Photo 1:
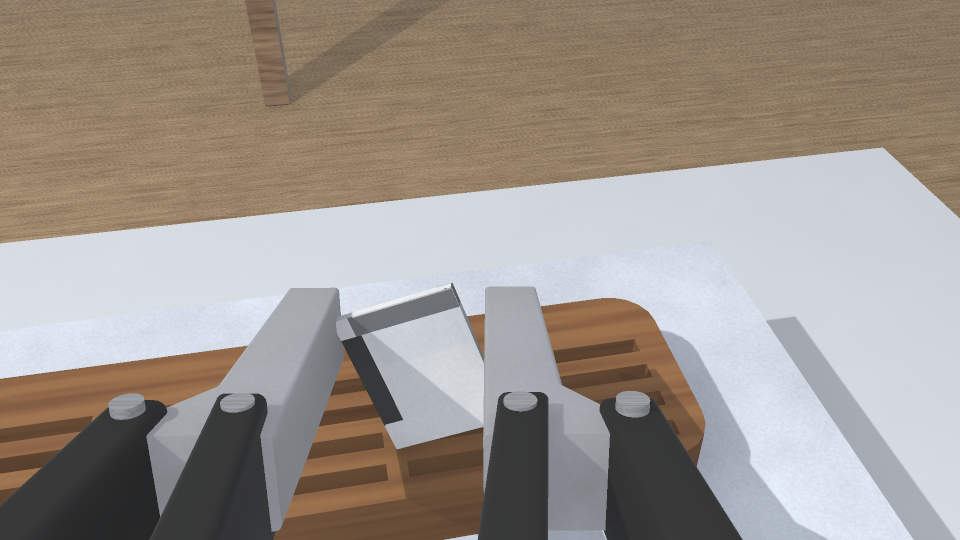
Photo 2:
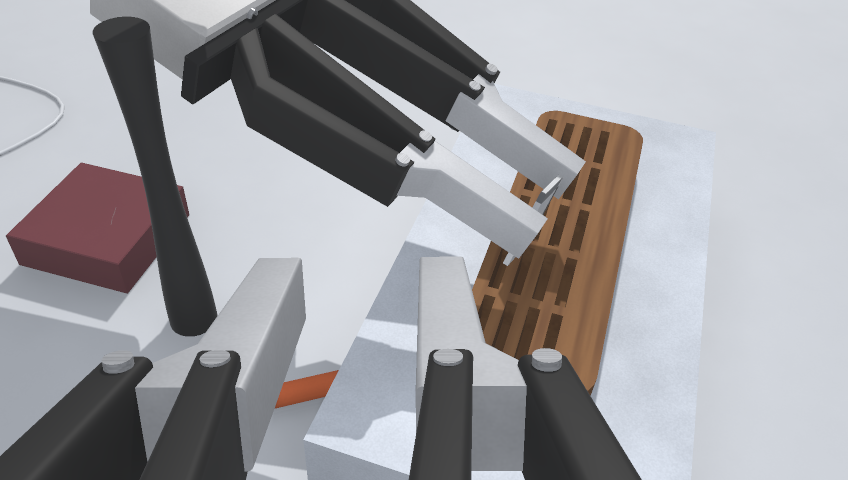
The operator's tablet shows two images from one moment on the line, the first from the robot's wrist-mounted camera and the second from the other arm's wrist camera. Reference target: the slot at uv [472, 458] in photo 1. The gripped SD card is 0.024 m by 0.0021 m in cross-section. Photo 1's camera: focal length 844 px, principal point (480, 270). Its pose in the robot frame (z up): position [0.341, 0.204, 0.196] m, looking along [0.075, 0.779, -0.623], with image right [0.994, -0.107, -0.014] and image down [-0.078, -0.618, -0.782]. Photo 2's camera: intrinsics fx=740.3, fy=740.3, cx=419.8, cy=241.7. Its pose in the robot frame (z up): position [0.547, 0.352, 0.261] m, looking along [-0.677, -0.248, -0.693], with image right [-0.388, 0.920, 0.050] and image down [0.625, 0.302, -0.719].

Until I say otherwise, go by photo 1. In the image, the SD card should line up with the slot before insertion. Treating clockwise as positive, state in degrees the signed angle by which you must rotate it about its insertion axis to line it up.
-11°
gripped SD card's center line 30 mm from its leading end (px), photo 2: (550, 188)

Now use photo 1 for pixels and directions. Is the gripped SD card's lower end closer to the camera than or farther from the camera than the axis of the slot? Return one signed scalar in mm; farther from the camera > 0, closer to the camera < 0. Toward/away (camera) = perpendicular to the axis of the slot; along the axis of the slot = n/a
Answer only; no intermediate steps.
+3.6

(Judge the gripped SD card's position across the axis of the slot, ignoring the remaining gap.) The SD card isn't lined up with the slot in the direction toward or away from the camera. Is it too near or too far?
Too far
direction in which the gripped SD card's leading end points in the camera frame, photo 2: [-0.36, 0.79, 0.49]
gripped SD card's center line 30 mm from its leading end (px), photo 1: (395, 311)

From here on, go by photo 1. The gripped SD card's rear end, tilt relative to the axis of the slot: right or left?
left

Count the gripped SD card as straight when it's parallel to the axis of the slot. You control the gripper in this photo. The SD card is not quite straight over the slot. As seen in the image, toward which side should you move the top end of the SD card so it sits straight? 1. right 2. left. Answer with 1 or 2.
1
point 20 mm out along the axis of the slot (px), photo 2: (508, 225)
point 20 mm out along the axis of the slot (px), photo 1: (470, 389)
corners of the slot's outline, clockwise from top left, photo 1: (407, 460), (532, 441), (537, 456), (409, 477)
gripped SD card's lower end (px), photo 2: (515, 253)

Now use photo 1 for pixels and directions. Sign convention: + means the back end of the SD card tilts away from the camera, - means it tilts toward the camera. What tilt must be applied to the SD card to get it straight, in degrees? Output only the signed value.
-12
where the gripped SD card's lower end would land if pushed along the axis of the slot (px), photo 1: (453, 445)
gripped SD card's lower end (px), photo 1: (452, 432)

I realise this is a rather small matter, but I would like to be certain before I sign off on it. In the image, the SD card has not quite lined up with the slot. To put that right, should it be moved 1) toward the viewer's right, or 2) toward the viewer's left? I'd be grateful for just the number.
1

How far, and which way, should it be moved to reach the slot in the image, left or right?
3.8 mm right
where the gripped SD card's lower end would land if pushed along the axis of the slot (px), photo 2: (513, 261)
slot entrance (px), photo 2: (501, 264)

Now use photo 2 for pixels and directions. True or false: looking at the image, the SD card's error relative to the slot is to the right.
True

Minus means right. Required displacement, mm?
4.4 mm
